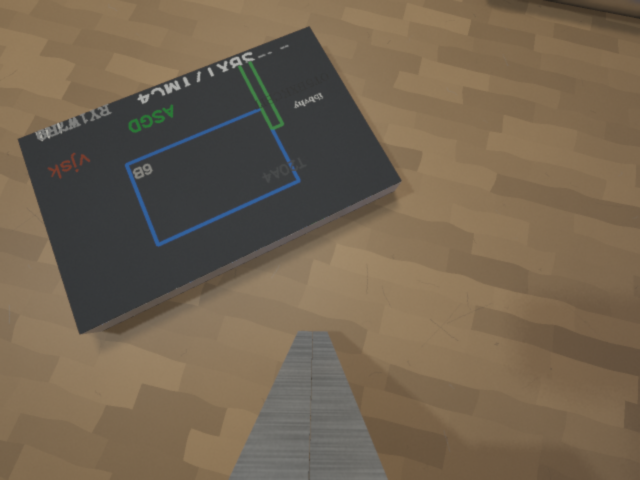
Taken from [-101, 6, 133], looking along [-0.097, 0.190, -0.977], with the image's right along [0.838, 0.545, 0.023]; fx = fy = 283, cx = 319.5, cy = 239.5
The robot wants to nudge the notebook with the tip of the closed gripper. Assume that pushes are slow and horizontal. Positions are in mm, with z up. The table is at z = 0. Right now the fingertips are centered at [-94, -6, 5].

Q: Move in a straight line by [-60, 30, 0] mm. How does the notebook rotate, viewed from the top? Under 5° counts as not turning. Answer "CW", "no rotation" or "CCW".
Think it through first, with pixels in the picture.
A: The push goes from [312, 336] to [241, 208].
In the picture, it goes mostly up.
The center of mass is at [214, 166].
The push's line passes through the center of mass.
Pushing up, through the center of mass, slides it with almost no turn.
Answer: no rotation

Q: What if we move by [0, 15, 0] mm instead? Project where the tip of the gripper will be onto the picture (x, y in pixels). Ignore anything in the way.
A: [331, 306]

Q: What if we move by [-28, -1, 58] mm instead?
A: [213, 301]

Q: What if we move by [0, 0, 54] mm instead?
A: [311, 362]

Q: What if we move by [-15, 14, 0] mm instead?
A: [301, 290]
